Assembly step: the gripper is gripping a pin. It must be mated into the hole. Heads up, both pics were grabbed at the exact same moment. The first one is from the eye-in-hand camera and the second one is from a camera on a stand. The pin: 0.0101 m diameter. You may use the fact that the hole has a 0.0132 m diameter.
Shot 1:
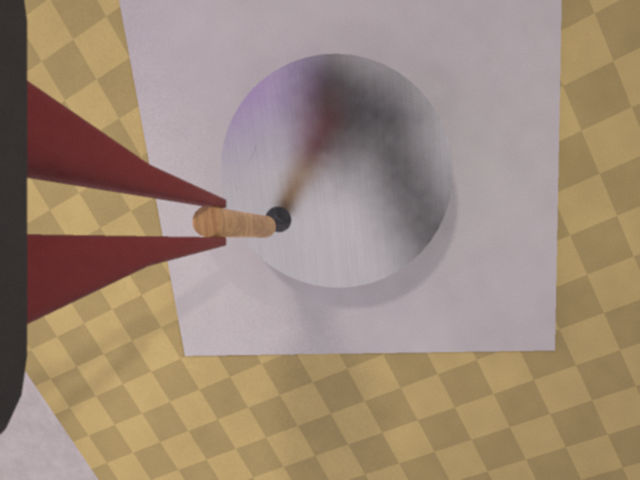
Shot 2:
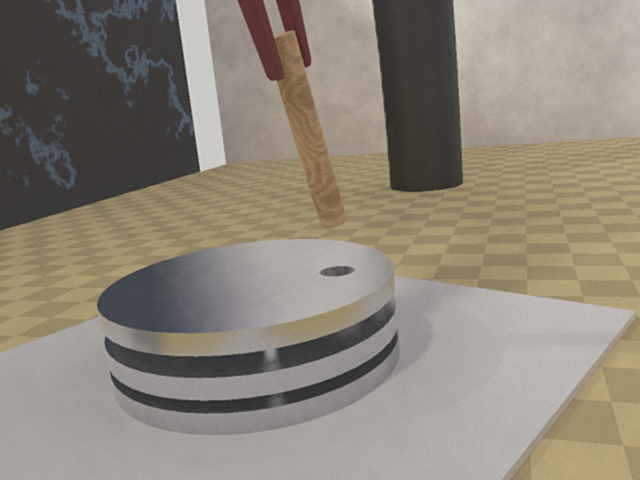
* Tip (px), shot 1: (264, 226)
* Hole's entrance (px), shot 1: (278, 219)
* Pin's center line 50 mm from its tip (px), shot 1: (225, 223)
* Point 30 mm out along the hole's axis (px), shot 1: (261, 235)
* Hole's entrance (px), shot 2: (337, 271)
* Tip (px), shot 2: (333, 222)
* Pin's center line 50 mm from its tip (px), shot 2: (294, 87)
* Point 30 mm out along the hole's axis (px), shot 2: (329, 191)
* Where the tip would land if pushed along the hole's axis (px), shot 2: (338, 272)
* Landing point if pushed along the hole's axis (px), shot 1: (275, 217)
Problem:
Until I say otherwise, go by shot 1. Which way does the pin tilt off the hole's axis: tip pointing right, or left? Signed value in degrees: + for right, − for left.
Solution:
1
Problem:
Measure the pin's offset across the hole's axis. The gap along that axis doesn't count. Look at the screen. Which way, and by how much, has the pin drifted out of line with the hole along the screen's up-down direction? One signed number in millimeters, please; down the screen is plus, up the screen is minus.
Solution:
-0.9 mm
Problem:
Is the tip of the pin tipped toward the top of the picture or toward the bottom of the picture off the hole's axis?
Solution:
Down
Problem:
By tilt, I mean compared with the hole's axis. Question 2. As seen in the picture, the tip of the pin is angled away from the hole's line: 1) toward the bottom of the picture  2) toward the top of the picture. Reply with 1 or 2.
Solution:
1
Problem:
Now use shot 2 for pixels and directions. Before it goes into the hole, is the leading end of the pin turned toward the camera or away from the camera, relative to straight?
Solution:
away
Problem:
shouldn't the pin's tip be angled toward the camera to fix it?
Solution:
yes
